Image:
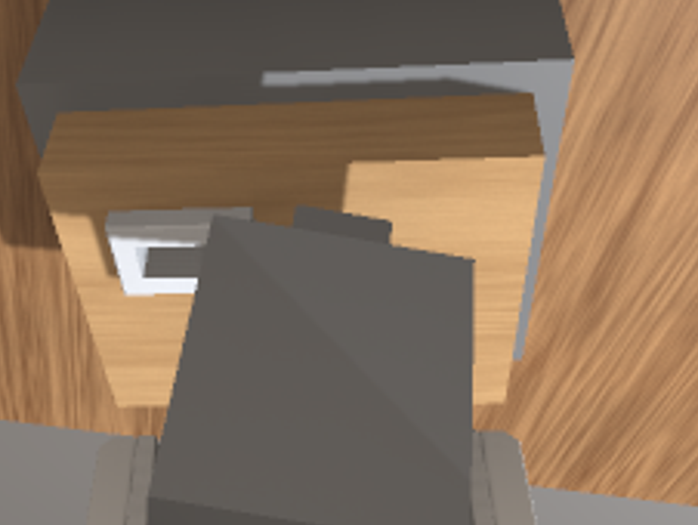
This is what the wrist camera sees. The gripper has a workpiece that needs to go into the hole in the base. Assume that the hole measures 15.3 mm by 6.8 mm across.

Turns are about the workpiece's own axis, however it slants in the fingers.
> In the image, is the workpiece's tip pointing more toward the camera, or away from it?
Away
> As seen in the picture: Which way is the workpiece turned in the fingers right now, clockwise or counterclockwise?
Clockwise
